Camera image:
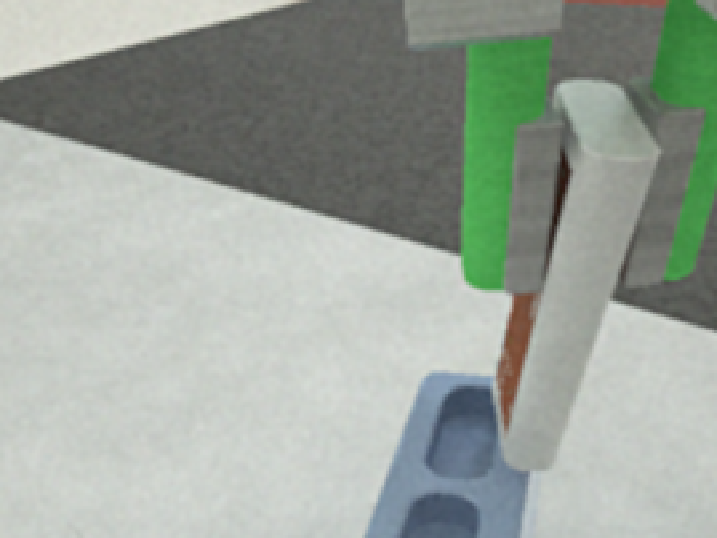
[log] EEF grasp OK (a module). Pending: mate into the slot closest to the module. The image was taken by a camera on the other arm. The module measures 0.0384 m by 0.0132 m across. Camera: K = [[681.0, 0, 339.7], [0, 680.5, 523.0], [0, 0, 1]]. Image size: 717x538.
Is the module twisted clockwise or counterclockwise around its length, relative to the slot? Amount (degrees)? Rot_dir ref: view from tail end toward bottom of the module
13° counterclockwise
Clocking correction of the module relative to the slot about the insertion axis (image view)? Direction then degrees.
CW 13 deg
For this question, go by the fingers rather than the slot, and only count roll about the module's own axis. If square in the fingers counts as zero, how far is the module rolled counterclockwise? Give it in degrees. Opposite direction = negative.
0
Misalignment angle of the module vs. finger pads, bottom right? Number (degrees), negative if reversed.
-6
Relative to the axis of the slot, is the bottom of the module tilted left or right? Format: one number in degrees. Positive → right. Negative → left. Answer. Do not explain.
-6
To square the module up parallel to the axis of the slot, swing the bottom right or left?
right
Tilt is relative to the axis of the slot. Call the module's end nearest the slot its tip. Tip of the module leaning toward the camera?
No
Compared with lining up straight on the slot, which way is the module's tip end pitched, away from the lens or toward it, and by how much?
Away from the lens, 4°
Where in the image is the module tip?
(522,421)
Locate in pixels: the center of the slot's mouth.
(466,427)
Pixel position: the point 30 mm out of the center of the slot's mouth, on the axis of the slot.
(472,329)
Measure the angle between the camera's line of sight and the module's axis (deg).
50
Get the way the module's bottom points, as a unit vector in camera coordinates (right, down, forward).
[0.00, 0.65, 0.76]
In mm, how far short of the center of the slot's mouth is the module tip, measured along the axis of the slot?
4 mm
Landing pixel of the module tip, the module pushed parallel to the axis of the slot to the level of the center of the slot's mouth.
(520,433)
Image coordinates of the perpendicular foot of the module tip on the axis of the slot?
(467,416)
